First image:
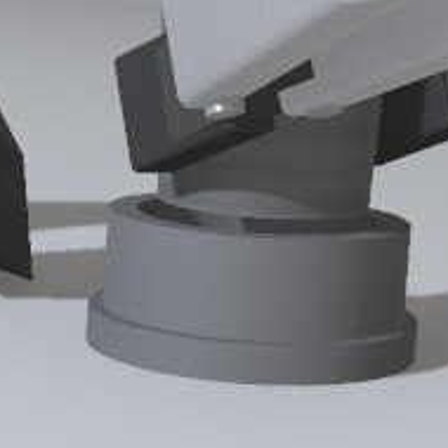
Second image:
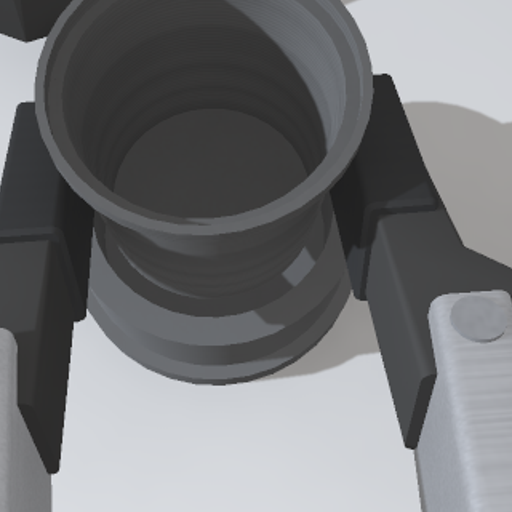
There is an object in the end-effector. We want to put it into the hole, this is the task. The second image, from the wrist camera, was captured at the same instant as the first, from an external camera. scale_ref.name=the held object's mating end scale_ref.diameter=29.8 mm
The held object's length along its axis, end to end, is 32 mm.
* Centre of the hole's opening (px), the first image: (260, 214)
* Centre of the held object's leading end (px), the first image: (263, 202)
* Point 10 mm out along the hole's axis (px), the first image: (265, 143)
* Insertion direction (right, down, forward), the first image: [-0.07, 0.99, 0.09]
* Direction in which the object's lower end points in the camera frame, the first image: [-0.07, 0.99, 0.09]
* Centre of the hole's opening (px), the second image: (211, 198)
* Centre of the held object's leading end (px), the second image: (211, 197)
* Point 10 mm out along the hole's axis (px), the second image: (209, 168)
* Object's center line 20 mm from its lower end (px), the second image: (206, 130)
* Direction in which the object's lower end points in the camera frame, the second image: [0.05, 0.40, 0.91]
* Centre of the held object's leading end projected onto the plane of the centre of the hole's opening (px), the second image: (211, 201)
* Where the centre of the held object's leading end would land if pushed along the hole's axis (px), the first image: (262, 214)
